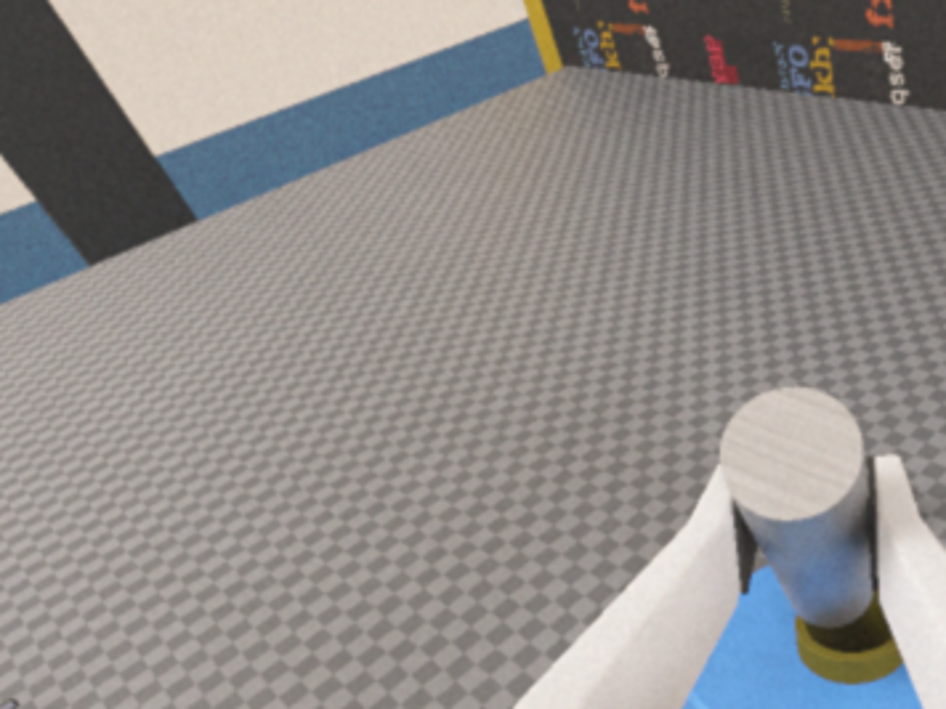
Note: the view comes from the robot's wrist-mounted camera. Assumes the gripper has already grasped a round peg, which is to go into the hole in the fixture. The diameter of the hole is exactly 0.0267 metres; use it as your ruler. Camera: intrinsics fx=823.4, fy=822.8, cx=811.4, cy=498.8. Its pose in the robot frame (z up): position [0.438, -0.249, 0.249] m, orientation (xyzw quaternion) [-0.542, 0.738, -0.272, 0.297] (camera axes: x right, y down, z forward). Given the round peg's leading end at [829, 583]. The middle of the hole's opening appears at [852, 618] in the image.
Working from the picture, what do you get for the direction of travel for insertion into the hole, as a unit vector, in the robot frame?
[-0.13, 0.12, -0.98]
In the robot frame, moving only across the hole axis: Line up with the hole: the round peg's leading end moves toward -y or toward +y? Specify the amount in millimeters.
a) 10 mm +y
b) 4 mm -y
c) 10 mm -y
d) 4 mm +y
b
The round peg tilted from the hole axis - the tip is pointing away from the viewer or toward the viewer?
Away
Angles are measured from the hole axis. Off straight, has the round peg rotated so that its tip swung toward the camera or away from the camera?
Away from the camera
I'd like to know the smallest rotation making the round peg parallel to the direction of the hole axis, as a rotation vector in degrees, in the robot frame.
[11, 34, 3]
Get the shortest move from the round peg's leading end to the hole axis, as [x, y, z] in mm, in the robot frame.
[-6.3, -4.4, 0.3]
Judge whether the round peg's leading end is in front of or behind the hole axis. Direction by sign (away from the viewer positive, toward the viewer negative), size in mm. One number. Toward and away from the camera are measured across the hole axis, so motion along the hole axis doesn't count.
+5
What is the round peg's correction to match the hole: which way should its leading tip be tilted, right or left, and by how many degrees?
Left, 3 degrees
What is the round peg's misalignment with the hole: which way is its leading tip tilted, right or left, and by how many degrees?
Right, 3 degrees
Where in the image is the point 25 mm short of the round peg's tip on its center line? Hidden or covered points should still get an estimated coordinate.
[822, 559]
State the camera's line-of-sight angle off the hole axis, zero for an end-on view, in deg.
47
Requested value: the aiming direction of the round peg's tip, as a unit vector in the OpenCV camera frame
[0.09, 0.34, 0.94]
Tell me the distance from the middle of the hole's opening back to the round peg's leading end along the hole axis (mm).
9
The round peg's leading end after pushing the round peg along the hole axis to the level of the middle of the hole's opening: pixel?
[831, 607]
